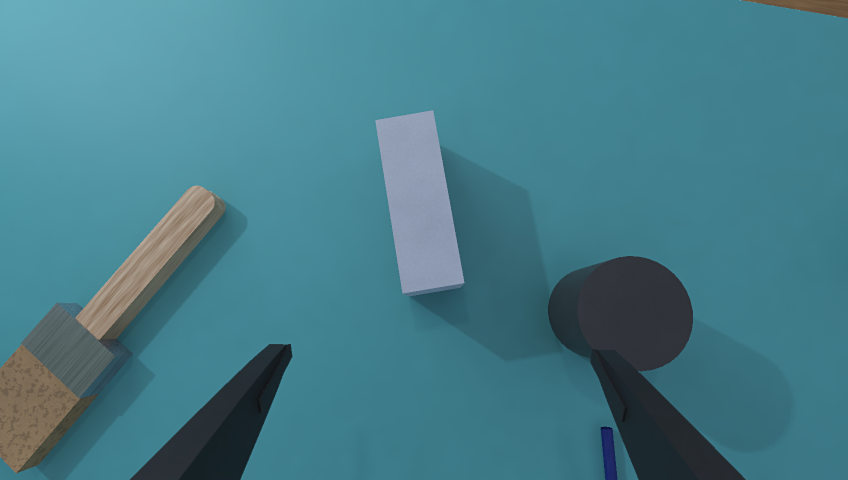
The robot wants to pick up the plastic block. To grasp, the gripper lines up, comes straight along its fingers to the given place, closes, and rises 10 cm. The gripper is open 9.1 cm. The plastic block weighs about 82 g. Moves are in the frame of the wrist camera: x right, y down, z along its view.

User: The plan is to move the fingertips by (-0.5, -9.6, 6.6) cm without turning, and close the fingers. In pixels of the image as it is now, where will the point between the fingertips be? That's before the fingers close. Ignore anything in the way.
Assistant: (422, 103)

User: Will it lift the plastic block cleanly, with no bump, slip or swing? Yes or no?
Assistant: No

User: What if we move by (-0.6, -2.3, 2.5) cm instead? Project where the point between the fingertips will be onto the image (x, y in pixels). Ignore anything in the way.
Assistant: (420, 272)

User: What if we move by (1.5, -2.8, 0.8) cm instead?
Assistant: (483, 259)

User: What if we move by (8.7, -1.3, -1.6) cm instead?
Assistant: (767, 318)

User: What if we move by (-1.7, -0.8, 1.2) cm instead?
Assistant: (385, 319)

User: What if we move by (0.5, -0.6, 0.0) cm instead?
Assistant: (455, 333)

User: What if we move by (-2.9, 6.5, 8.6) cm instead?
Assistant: (374, 437)

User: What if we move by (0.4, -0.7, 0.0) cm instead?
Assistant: (453, 330)
